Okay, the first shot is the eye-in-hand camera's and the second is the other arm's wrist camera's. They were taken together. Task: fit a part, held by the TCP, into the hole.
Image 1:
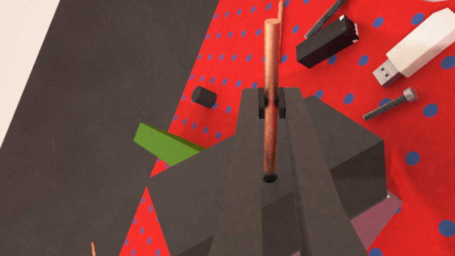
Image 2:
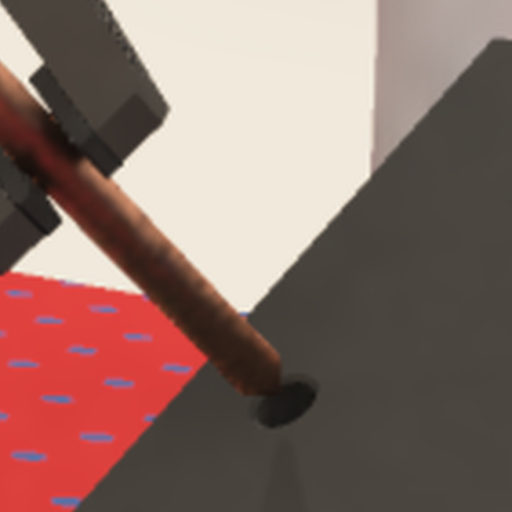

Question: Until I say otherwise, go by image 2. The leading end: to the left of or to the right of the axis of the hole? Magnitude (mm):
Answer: 0 mm
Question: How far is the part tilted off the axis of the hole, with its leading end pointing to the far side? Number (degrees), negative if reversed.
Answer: 1
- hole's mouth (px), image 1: (270, 176)
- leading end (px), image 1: (269, 174)
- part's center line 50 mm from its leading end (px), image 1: (271, 67)
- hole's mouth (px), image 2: (283, 400)
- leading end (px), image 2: (275, 391)
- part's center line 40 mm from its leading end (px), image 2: (26, 131)
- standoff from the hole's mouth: 2 mm
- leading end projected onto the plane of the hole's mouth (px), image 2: (281, 402)
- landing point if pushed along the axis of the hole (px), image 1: (270, 176)
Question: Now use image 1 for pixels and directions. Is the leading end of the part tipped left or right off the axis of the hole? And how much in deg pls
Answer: left, 13°
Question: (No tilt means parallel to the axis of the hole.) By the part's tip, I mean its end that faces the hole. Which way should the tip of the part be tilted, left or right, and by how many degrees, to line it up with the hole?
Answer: Right, 13 degrees
